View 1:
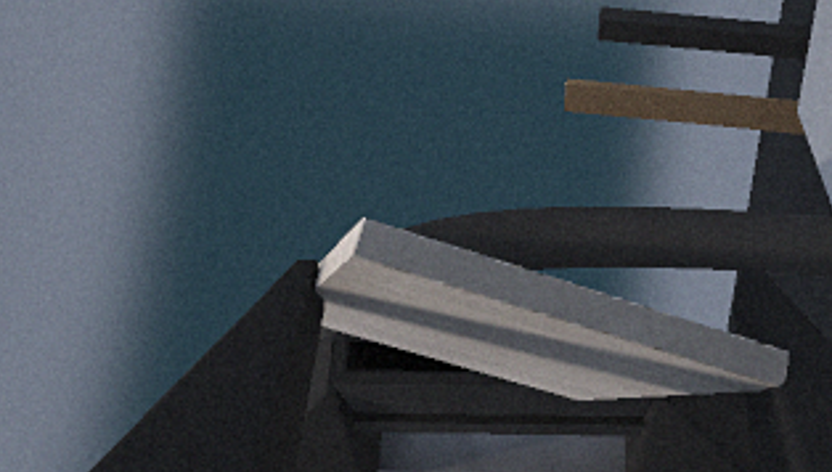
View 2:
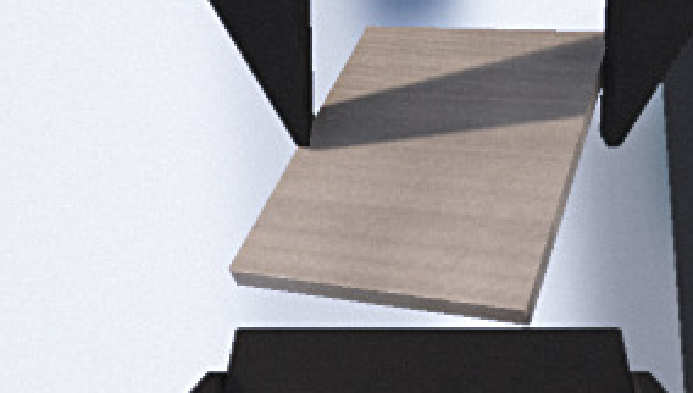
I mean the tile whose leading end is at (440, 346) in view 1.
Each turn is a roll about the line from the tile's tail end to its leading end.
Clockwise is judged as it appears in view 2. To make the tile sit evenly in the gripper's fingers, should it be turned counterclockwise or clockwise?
clockwise
